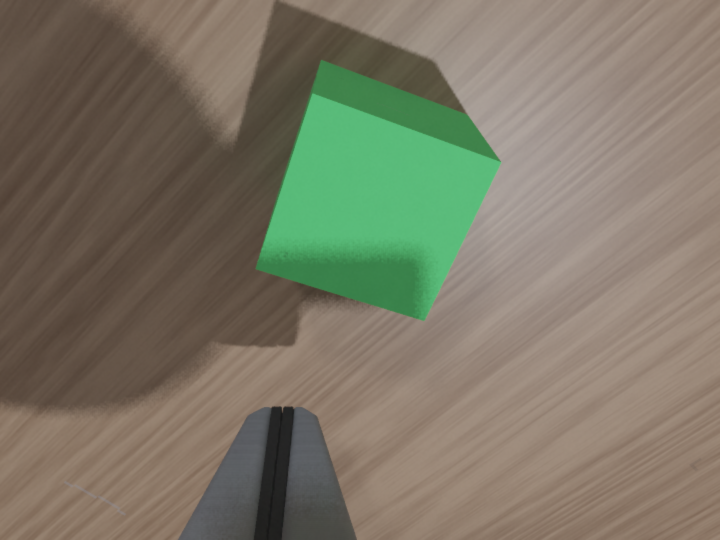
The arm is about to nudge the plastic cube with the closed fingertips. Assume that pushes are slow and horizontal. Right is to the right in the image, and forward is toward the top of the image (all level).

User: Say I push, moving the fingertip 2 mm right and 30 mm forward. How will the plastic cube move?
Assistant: It slides, and turns clockwise by about 15° (seen from above).

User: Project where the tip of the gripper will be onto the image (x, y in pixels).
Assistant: [289, 231]

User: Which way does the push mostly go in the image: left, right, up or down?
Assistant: up

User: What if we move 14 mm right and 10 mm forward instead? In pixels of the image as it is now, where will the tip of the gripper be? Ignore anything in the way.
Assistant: [380, 363]
